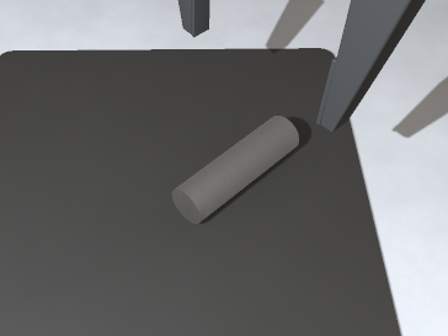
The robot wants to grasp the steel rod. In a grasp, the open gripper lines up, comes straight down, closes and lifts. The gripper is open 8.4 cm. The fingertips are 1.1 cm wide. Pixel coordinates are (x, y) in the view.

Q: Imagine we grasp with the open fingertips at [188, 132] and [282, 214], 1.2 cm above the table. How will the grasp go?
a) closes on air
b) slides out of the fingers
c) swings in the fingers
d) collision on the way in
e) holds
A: e
